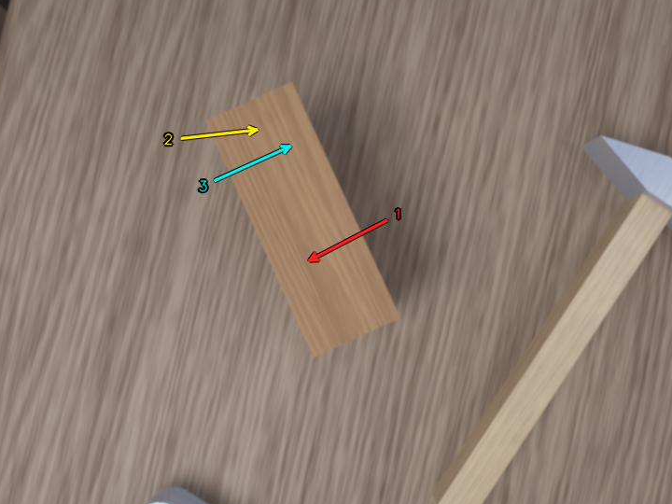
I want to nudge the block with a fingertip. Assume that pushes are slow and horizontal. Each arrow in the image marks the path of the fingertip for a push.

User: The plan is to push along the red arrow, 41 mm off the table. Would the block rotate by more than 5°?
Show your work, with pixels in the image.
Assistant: The push goes from [386, 220] to [309, 260].
In the image, it goes mostly left.
The center of mass is at [307, 226].
The push's line passes below the center of mass.
Pushing left, below the center of mass, turns it clockwise.
Answer: Yes.
